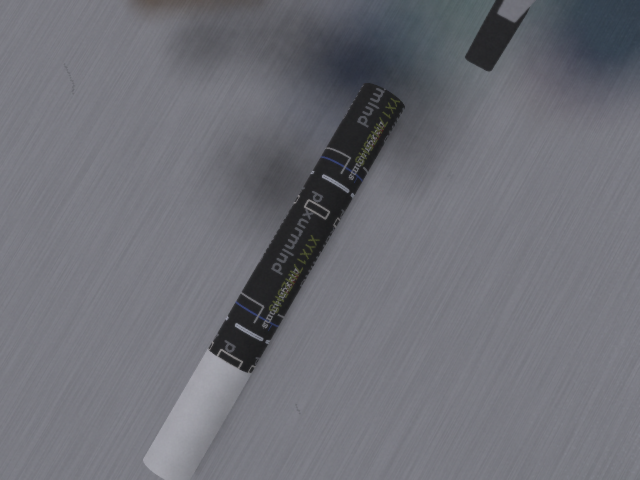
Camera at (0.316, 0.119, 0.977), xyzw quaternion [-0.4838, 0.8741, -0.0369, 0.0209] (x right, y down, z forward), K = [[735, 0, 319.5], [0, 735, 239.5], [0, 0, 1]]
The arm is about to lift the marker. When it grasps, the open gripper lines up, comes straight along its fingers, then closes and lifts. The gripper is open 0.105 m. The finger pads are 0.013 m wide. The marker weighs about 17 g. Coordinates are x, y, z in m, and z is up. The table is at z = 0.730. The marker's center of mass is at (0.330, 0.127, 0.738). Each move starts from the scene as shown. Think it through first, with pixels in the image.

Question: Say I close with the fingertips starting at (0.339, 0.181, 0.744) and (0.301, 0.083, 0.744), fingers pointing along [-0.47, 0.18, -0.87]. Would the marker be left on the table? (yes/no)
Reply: Open fingertips: (114, 346) and (442, 282)
Their height above the table: 0.014 m
Way in: clear.
The fingers overlap it by 0.006 m from their tips.
They meet a corner or a slope.
That's too steep for friction to hold.
Answer: yes

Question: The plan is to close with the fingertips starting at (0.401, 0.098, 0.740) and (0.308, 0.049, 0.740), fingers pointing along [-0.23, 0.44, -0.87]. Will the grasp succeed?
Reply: Open fingertips: (237, 50) and (517, 207)
Their height above the table: 0.010 m
Way in: clear.
The fingers overlap it by 0.010 m from their tips.
Width at the pads: 0.015 m
Once gripped, the pads press on it head-on.
Weight: about 17 g
Center of mass: (276, 280)
The pads can hold that.
Answer: Yes

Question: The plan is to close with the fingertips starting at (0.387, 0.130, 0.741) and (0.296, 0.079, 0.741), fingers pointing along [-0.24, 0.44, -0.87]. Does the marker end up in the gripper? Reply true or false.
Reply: Open fingertips: (174, 135) and (459, 291)
Their height above the table: 0.011 m
Way in: clear.
The fingers overlap it by 0.010 m from their tips.
Width at the pads: 0.015 m
Once gripped, the pads press on it head-on.
Weight: about 17 g
Center of mass: (276, 280)
The pads can hold that.
Answer: true

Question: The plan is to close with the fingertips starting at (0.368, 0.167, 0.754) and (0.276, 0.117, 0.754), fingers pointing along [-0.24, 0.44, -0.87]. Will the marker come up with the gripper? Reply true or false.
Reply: Open fingertips: (95, 242) and (397, 415)
Their height above the table: 0.024 m
Way in: clear.
Between the pads: nothing. They close 0.006 m short of it.
Answer: false
